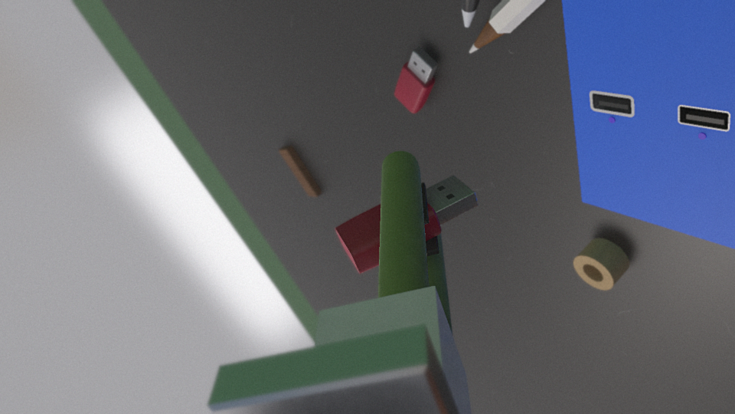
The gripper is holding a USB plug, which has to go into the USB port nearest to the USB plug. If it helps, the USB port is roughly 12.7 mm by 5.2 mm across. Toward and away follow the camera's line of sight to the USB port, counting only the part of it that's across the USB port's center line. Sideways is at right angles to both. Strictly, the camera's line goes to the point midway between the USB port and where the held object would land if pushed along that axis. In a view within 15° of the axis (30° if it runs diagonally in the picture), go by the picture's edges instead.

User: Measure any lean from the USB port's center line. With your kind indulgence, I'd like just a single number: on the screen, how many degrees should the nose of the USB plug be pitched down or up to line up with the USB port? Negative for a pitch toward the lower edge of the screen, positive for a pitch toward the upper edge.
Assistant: +9.4°
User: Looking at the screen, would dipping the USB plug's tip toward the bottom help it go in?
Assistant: No
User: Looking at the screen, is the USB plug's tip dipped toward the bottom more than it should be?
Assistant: Yes
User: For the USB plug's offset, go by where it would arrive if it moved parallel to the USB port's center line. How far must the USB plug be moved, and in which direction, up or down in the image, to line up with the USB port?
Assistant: 5 mm down
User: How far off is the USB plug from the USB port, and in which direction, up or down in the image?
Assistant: 5 mm up
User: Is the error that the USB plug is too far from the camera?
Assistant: Yes
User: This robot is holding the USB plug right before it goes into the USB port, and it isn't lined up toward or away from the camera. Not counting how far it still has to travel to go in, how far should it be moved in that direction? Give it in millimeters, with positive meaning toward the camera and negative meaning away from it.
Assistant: +5 mm
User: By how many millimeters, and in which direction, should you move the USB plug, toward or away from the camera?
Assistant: 5 mm toward the camera
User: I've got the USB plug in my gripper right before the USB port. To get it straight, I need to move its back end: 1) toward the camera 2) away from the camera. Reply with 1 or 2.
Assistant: 1
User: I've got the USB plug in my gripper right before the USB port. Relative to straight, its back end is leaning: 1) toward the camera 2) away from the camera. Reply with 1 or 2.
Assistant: 2
